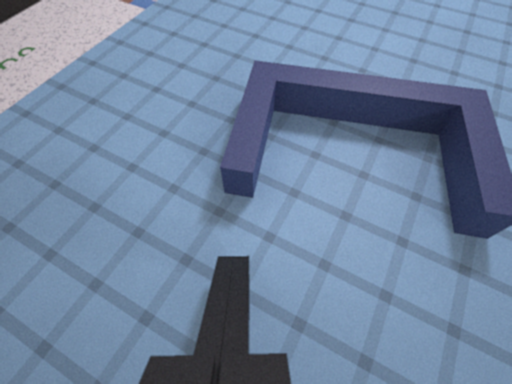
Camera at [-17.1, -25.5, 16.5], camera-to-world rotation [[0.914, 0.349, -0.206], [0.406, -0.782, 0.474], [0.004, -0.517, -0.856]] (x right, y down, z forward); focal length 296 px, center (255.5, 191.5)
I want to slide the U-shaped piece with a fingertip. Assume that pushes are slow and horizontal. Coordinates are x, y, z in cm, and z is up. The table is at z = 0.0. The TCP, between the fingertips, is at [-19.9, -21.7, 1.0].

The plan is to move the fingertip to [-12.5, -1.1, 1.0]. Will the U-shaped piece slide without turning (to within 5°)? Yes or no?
No

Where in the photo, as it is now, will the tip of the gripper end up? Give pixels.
[428, 76]
